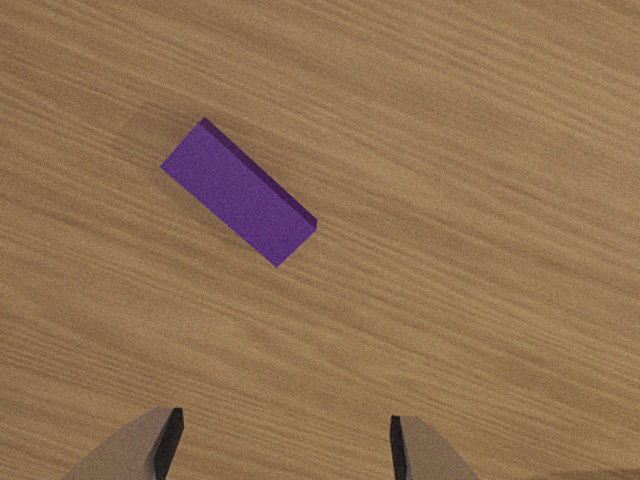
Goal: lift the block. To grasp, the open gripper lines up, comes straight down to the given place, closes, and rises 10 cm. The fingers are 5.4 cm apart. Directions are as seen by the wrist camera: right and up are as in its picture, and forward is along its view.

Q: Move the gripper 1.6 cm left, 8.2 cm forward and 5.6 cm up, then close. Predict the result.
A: It's held firmly, and lifts cleanly.
